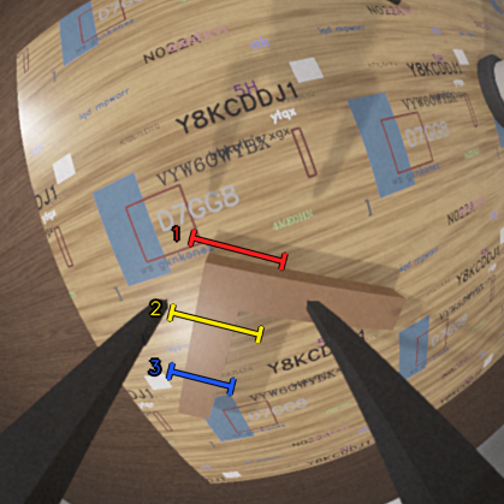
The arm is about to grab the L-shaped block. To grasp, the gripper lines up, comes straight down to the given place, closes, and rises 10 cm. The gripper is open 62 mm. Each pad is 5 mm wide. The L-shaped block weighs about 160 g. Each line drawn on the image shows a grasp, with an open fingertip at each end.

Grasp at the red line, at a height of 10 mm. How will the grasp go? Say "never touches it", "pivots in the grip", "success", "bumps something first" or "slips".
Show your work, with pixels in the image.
Open fingertips: [192, 237] and [283, 261]
Way in: clear.
Between the pads: nothing. They close 5 mm to the side of it.
Answer: never touches it
